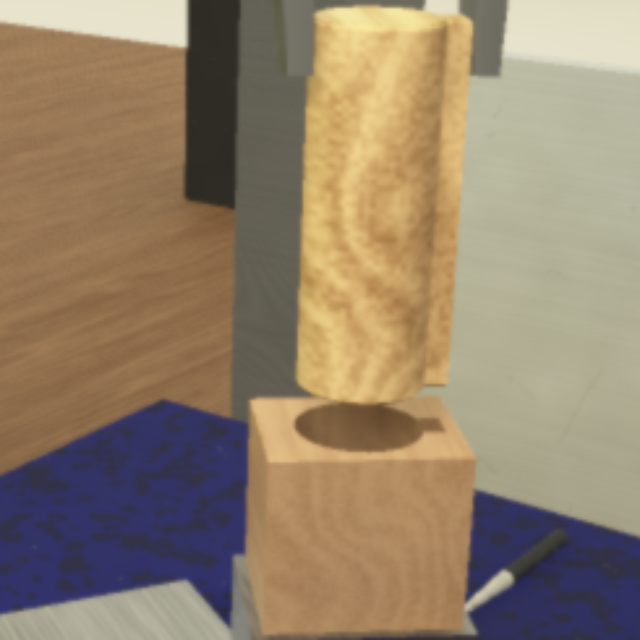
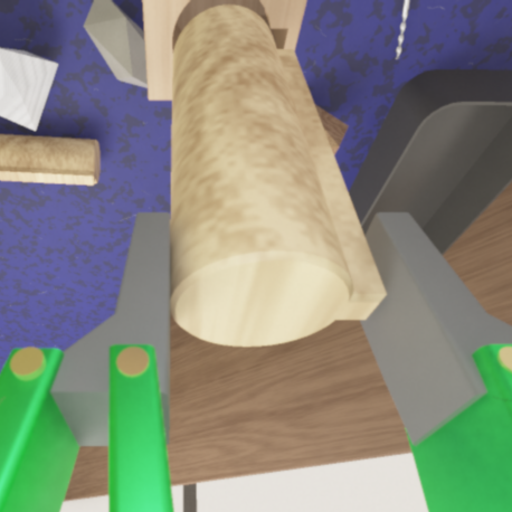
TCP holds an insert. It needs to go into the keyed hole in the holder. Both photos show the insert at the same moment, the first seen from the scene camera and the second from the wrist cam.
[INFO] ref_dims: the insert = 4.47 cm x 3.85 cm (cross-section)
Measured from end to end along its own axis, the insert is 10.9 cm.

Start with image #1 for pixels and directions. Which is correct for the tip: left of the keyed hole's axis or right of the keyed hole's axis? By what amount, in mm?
0 mm

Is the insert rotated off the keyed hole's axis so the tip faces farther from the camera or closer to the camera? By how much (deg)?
0°
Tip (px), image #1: x=360, y=383
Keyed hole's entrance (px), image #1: x=358, y=426
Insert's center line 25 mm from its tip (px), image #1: x=364, y=304
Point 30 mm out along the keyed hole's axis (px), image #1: x=363, y=333
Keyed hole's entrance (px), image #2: x=220, y=43
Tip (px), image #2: x=222, y=61
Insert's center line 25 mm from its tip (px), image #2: x=228, y=96
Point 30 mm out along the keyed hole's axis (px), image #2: x=226, y=82
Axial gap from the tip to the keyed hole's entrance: 14 mm
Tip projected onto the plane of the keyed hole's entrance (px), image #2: x=220, y=43
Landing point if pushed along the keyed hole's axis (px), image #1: x=358, y=426
